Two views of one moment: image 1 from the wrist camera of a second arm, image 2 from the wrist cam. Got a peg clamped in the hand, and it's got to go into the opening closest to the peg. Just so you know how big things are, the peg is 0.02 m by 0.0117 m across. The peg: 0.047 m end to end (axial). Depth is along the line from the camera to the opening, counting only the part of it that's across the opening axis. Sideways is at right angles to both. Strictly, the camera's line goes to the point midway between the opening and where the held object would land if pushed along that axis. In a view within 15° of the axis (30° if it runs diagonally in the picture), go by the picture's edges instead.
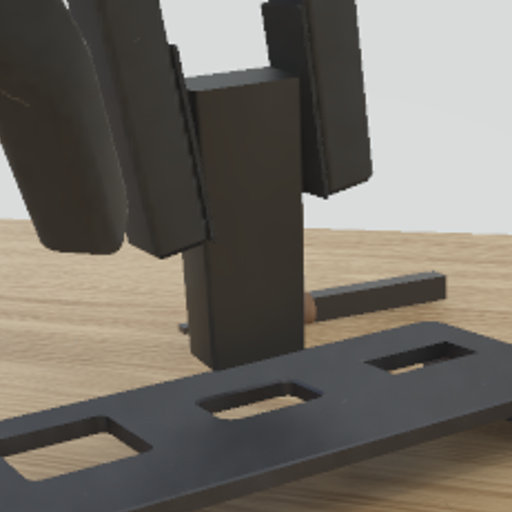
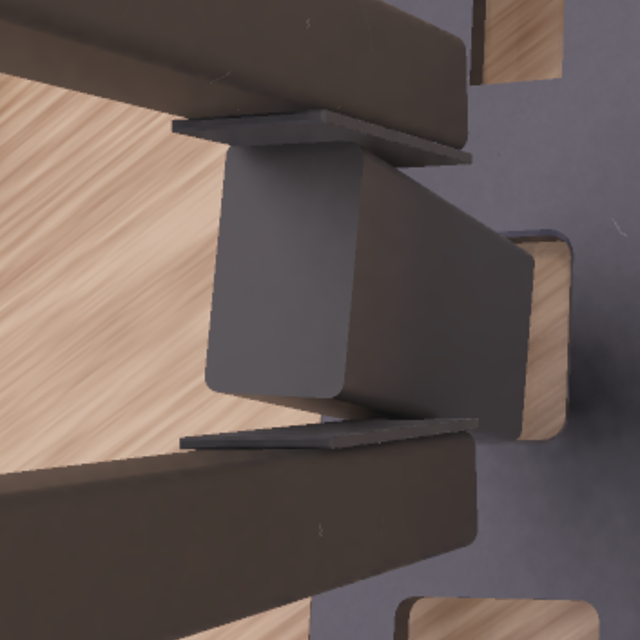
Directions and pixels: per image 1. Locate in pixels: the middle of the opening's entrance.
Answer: (259, 397)
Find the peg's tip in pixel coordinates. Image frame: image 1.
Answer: (247, 350)
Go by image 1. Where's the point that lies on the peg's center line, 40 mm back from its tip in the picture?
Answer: (236, 122)
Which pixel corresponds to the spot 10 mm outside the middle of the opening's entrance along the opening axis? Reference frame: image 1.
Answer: (256, 348)
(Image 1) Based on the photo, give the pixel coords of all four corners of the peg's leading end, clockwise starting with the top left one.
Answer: (188, 351), (278, 329), (307, 349), (214, 372)
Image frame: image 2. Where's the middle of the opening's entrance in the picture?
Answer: (505, 336)
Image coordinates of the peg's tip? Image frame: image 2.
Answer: (474, 344)
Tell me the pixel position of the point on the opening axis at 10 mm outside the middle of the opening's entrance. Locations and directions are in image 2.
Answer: (467, 321)
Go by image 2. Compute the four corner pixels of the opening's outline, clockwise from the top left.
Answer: (450, 239), (569, 232), (562, 438), (441, 440)
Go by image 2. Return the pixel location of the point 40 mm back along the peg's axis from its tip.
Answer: (318, 281)
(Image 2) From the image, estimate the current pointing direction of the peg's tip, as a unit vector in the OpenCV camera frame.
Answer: [0.23, 0.11, 0.97]
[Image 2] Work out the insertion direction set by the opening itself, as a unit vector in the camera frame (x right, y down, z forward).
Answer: [0.33, 0.15, 0.93]
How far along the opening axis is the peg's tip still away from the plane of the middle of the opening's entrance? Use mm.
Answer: 10.3 mm
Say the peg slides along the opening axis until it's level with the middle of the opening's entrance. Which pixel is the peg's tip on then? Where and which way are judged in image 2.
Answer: (513, 359)
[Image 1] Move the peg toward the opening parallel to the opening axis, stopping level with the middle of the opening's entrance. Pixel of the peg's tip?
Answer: (251, 402)
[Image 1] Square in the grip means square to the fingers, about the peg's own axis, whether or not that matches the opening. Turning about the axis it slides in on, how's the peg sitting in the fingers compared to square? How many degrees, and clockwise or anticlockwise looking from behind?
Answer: 4 degrees clockwise
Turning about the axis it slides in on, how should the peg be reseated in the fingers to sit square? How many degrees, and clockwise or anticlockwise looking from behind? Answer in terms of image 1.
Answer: 4 degrees anticlockwise
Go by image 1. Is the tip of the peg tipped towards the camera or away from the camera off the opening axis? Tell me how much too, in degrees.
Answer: away, 6°
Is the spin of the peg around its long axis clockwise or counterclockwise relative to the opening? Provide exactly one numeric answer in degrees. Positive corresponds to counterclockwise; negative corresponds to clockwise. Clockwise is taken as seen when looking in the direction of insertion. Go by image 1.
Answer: -3
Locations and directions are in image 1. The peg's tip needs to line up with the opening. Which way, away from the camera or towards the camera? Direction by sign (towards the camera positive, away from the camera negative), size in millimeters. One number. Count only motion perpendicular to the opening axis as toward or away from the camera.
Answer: -2.2
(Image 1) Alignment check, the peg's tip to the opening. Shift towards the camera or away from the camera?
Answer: away
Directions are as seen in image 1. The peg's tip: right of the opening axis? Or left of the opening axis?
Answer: left
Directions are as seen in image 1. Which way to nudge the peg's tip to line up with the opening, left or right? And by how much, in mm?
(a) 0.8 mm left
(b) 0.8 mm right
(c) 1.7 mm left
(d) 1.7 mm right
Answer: d
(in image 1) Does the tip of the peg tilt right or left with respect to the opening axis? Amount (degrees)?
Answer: left, 1°
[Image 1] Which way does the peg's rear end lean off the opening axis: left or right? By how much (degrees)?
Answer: right, 1°
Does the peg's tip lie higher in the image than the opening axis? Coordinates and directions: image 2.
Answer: no
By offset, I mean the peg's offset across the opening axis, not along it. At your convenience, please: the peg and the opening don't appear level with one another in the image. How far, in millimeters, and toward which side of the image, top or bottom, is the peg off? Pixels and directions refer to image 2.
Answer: Toward the bottom, 2.0 mm
